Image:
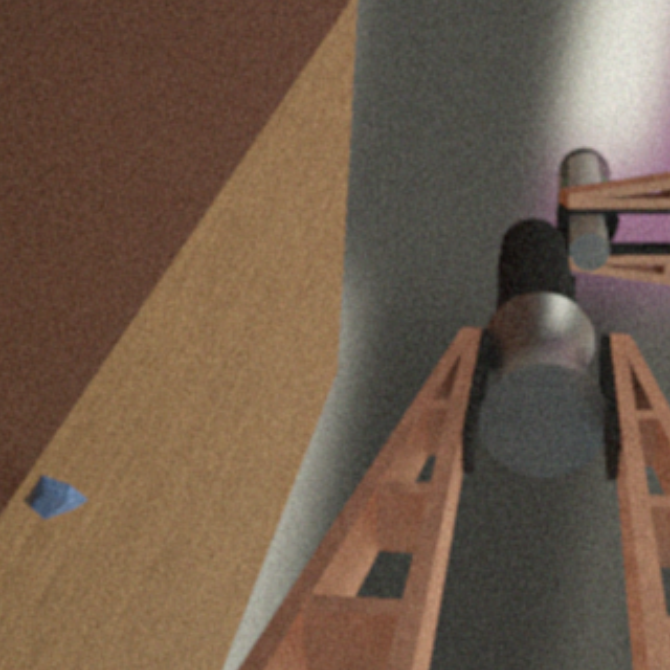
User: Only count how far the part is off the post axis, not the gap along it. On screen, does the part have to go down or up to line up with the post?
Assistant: Down
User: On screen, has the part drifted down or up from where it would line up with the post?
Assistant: Up
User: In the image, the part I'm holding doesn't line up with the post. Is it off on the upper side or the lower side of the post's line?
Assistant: upper
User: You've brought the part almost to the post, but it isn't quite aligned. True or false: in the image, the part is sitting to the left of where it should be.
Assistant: True
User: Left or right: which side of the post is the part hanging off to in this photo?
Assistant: left
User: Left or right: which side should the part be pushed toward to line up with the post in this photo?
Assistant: right
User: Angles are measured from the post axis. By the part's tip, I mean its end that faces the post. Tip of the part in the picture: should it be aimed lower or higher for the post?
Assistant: lower
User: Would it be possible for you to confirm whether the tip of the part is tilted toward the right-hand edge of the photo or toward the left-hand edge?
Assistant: It is tilted toward the left-hand edge.
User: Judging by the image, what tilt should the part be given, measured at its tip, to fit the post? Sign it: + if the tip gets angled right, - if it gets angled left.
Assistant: 4°
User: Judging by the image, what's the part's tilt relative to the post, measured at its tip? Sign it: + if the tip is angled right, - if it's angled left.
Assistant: -4°
